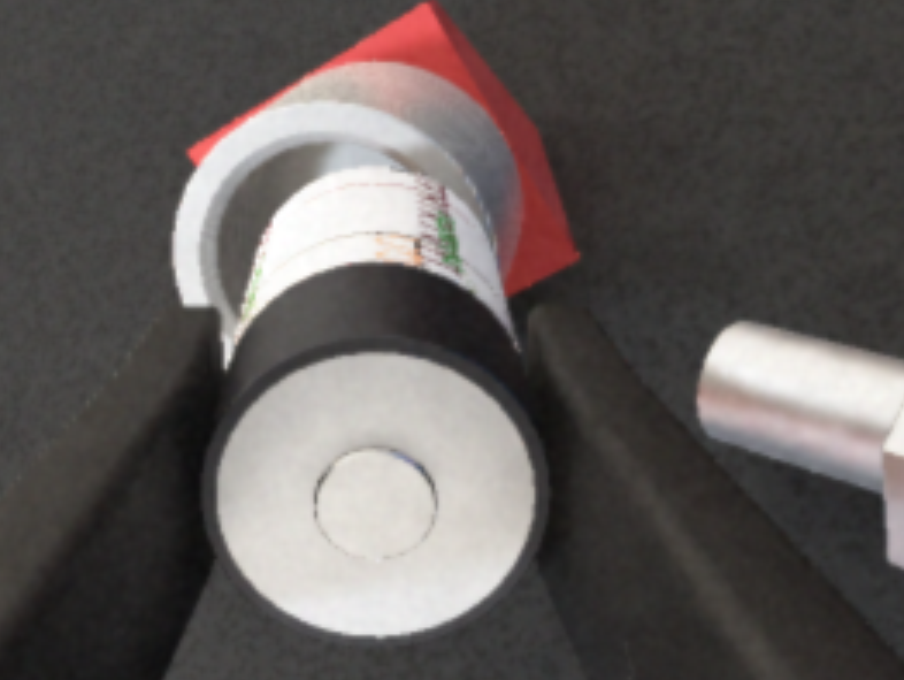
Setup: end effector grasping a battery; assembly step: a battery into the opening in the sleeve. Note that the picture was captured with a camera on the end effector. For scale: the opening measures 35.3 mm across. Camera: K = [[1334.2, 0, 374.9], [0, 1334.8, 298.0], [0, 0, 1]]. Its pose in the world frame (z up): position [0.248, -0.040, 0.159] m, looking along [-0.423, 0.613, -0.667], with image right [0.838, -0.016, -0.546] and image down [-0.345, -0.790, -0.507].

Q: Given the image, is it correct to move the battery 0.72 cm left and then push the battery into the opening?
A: No. Tilt the battery's rear end 11° left, pivoting on its tip. Then make that move, and slide it straight in.
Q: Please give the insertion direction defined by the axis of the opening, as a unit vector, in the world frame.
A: [-0.11, 0.82, -0.56]
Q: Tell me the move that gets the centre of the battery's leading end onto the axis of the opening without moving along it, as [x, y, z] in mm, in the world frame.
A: [-6.3, 1.4, 3.3]
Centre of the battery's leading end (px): (375, 283)
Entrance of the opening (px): (332, 268)
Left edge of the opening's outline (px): (212, 260)
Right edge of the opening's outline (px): (456, 276)
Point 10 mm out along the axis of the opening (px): (314, 290)
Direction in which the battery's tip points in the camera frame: [0.00, -0.34, 0.94]
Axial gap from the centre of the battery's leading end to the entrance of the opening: 0.50 cm
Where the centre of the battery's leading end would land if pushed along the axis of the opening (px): (382, 272)
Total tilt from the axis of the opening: 11°
